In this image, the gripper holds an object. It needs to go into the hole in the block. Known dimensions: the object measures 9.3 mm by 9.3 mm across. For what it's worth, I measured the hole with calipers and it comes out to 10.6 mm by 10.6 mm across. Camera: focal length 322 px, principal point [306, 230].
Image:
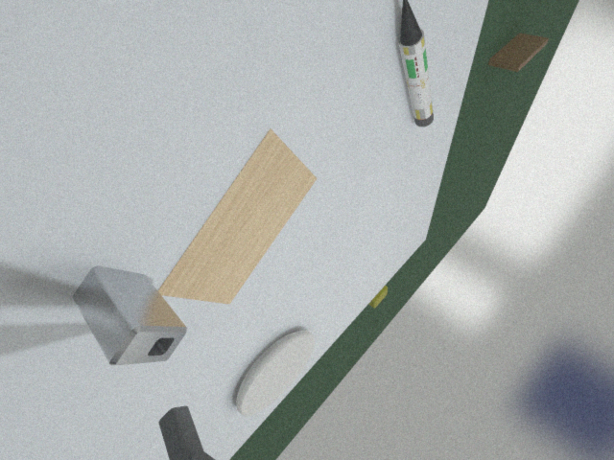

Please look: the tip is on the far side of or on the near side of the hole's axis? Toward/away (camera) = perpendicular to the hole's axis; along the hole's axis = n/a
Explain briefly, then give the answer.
Tip at [173, 413], hole at [161, 346]
Gap along the axis ≈ 31.7 mm
Pushed straight in, it lands at [139, 359]
Its miss has a component of 2.6 px to the near side
Scale that way ≈ 1.19 px/mm
Offset = 2.6 / 1.19 = 2.2 mm
=> Near side
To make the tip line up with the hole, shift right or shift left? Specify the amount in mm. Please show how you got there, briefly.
Tip at [173, 413], hole at [161, 346]
Gap along the axis ≈ 31.7 mm
Pushed straight in, it lands at [139, 359]
Its miss has a component of 25.5 px left
Scale that way ≈ 2.49 px/mm
Offset = 25.5 / 2.49 = 10.2 mm
=> Right, 10.2 mm
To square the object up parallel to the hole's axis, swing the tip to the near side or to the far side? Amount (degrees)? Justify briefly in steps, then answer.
If it were straight, the object would be seen about 65° from end-on
It's seen about 69° from end-on
Its rear end leans 69 - 65 = 4° to the far side, so its tip points to the near side
=> Far side, 4 deg
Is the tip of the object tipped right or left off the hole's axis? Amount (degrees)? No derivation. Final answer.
Right, 12 deg
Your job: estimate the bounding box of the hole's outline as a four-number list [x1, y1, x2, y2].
[145, 337, 176, 356]
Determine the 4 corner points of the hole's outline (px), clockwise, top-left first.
[158, 337], [176, 337], [164, 355], [145, 356]
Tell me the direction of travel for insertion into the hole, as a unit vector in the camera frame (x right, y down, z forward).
[-0.71, -0.50, 0.51]
